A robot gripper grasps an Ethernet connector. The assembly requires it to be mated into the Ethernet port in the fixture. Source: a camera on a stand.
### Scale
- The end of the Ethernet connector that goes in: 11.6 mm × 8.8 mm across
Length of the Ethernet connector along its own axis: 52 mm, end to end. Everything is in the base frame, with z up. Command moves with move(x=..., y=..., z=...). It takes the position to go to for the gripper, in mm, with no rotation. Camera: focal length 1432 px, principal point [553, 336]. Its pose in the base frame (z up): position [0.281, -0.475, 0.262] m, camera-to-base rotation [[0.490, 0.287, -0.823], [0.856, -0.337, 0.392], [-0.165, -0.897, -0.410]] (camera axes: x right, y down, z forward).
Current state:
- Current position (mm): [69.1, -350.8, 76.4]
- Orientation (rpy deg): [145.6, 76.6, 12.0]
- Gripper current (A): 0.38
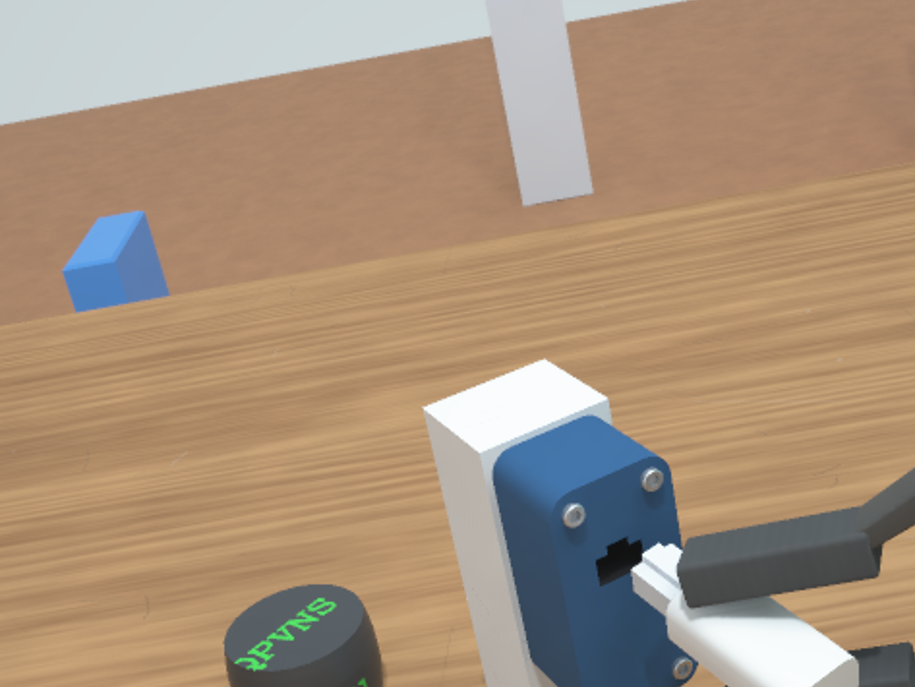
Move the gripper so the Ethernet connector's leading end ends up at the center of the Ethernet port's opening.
move(x=61.8, y=-354.6, z=75.6)
